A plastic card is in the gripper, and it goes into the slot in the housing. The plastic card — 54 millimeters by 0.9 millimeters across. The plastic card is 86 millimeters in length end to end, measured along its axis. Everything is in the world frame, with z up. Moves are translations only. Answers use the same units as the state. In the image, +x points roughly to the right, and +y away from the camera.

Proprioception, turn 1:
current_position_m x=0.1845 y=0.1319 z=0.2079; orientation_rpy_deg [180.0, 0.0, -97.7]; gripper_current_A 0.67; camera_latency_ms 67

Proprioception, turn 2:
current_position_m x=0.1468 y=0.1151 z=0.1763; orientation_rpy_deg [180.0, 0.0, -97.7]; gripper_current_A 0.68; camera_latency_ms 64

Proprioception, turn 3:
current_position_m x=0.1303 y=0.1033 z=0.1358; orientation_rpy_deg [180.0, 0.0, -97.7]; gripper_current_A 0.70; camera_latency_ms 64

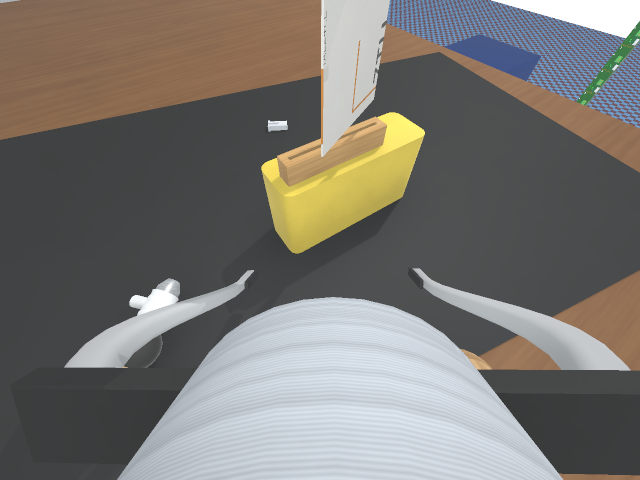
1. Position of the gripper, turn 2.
x=0.1468 y=0.1151 z=0.1763
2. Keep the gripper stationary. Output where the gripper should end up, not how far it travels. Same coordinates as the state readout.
x=0.1303 y=0.1033 z=0.1358
